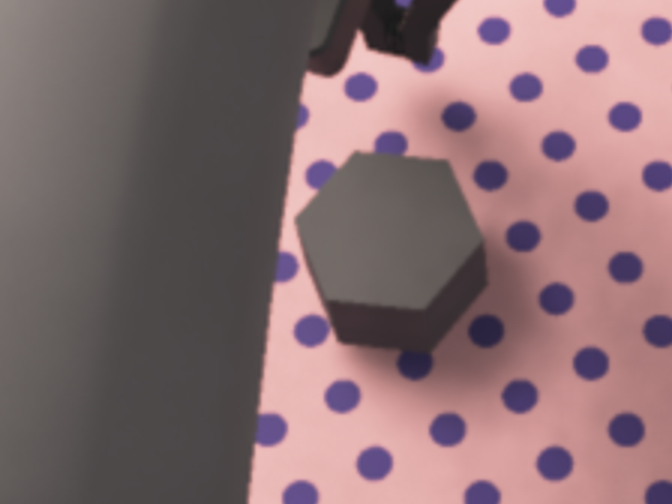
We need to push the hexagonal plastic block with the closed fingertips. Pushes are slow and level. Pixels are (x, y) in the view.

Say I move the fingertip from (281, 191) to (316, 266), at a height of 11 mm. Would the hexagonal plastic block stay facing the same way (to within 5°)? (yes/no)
no
